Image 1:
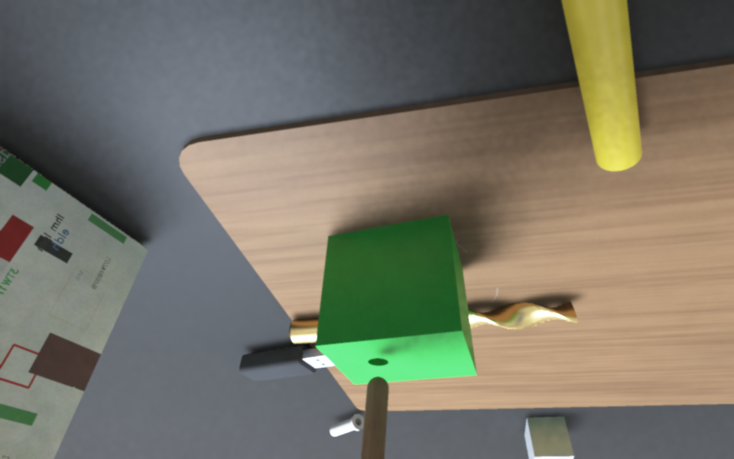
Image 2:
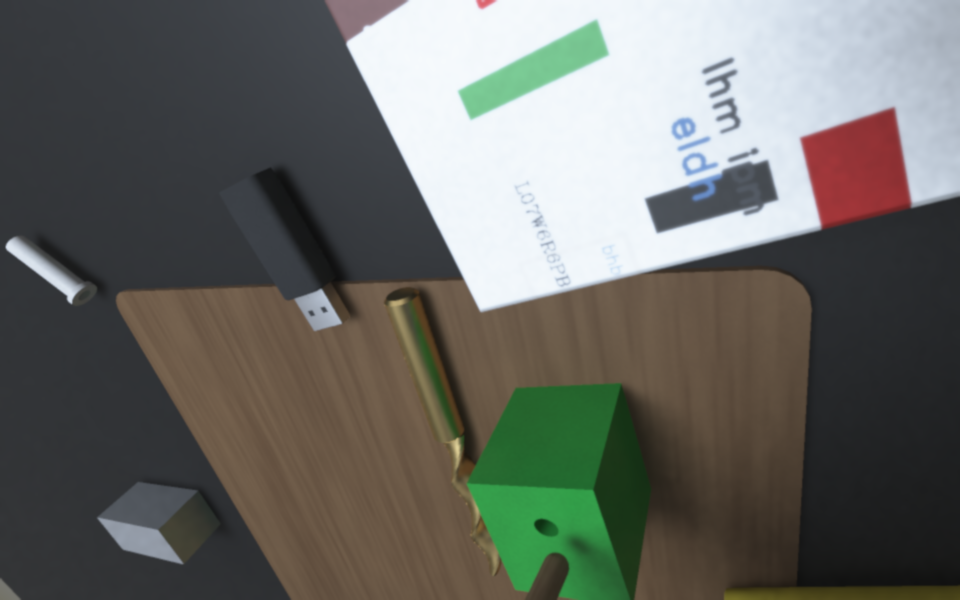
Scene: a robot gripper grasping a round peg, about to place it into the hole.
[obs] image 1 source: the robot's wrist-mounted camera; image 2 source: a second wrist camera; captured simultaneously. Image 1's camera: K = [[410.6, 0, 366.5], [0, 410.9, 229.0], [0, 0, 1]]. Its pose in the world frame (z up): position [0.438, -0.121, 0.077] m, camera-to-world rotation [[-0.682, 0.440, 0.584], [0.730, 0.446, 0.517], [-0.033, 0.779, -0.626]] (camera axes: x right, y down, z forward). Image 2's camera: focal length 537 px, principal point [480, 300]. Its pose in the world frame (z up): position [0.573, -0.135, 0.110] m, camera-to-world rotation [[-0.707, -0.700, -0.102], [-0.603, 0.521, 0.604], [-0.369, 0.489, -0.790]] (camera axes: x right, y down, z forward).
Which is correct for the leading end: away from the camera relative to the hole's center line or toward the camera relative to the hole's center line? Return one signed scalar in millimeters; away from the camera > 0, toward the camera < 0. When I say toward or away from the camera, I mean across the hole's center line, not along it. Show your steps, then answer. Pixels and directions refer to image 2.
Image 2: leading end at [560, 556], hole at [546, 527]
Image 1: leading end at [378, 376], hole at [378, 362]
Let g be the gap along the axis, d the offset away from image 2's camera, and s the offset to the right in image 2
s ≈ 4.6 mm
In image 2 it looks 4.2 mm out along the axis: 0.82 g + 0.57 d - 0.01 s = 4.2
In image 1 it looks 0.2 mm across the axis (right is positive): 0.99 d + 0.17 s = 0.2
Solving: g = 5.6 mm, d = -0.6 mm
So: -0.6
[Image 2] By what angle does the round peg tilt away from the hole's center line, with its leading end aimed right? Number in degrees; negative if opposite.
7
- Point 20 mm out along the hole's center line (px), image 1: [376, 444]
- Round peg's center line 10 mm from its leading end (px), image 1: [375, 420]
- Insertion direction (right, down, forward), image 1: [0.03, -0.78, 0.63]
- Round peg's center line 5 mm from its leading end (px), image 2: [551, 575]
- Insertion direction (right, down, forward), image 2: [0.37, -0.49, 0.79]
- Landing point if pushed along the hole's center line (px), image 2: [567, 534]
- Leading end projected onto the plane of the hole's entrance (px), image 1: [379, 355]
